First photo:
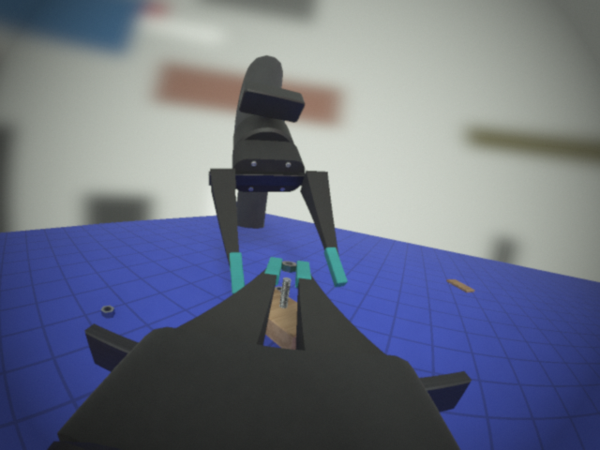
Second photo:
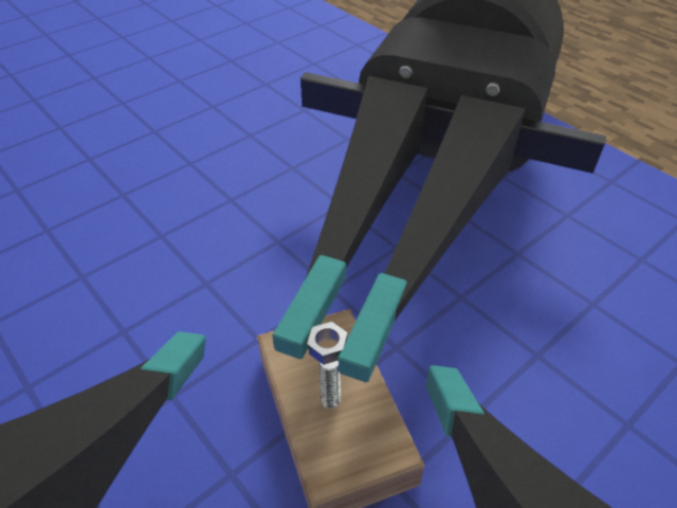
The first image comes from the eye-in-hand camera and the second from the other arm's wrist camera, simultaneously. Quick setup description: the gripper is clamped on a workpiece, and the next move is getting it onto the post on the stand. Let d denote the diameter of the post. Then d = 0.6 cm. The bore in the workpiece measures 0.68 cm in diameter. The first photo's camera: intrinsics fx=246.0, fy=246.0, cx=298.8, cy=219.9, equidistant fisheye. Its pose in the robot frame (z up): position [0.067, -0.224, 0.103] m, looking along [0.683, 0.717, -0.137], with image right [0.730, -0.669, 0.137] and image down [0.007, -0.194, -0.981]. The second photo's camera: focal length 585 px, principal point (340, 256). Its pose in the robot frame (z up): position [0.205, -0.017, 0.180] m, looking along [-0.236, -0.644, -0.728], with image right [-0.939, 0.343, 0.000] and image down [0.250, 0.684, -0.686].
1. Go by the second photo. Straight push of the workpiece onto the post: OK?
Yes. It's lined up and straight, so slide it straight on.
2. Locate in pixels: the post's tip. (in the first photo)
(287, 279)
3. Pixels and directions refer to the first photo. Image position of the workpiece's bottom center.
(288, 270)
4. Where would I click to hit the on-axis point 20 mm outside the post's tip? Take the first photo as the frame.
(290, 252)
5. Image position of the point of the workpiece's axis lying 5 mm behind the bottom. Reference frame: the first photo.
(289, 263)
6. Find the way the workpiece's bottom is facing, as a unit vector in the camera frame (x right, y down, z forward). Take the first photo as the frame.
[-0.16, 0.98, 0.13]
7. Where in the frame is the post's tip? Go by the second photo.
(329, 360)
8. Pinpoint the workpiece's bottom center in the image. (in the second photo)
(328, 349)
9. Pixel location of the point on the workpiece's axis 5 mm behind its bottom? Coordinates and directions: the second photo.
(327, 338)
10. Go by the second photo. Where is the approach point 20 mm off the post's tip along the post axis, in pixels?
(328, 317)
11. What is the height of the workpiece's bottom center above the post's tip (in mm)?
6 mm
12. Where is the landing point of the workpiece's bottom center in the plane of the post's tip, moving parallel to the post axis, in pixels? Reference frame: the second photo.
(328, 362)
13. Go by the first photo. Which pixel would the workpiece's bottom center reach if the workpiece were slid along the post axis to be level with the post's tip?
(287, 278)
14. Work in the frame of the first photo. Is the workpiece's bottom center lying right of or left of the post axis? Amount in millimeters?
0 mm
